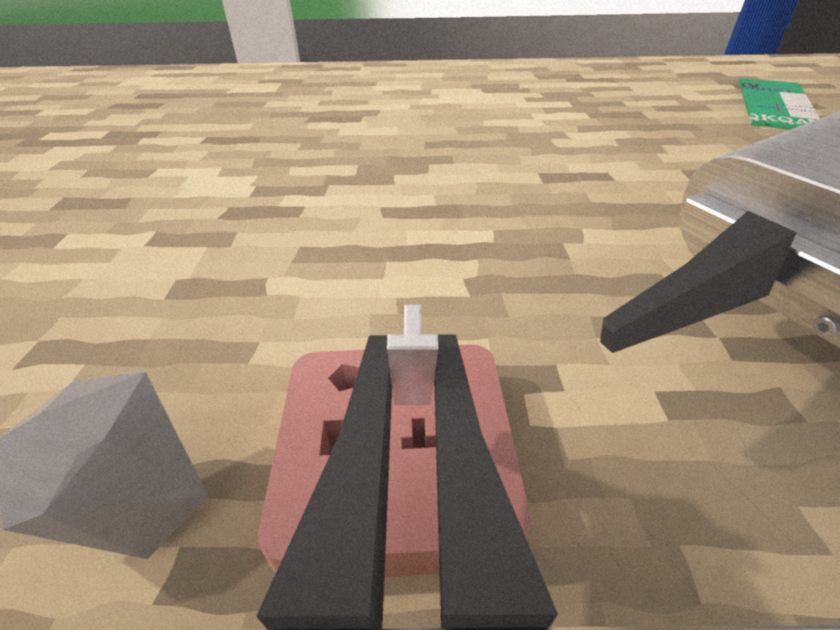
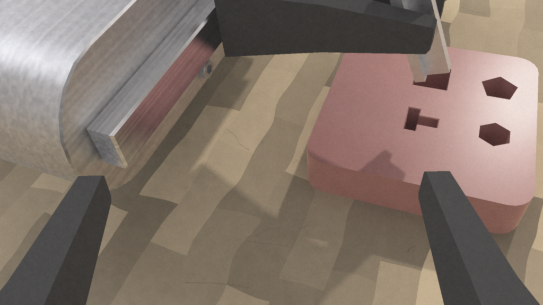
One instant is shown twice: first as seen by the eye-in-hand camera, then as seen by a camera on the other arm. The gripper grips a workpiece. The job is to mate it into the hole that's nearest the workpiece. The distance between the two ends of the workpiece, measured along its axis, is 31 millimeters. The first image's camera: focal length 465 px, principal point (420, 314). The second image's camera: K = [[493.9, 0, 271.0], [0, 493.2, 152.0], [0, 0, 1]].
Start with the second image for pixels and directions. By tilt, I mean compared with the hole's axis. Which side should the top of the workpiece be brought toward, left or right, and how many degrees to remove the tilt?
Right, 21°
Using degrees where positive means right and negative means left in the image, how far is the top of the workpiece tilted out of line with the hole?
-21°
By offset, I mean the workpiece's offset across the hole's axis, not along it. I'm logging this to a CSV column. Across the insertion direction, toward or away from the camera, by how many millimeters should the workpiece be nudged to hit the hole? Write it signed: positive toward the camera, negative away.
1
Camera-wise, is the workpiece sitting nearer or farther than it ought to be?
farther
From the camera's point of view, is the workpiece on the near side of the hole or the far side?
The far side.
